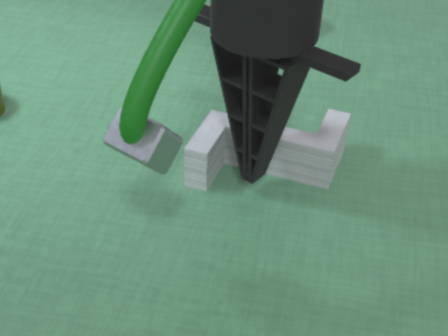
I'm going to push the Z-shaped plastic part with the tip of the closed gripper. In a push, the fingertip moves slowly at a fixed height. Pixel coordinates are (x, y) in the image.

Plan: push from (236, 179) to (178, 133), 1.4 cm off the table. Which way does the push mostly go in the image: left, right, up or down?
left

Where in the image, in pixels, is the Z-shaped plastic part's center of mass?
(269, 149)

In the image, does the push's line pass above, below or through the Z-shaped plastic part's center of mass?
Below it

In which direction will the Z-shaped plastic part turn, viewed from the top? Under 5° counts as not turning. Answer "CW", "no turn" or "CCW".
CW
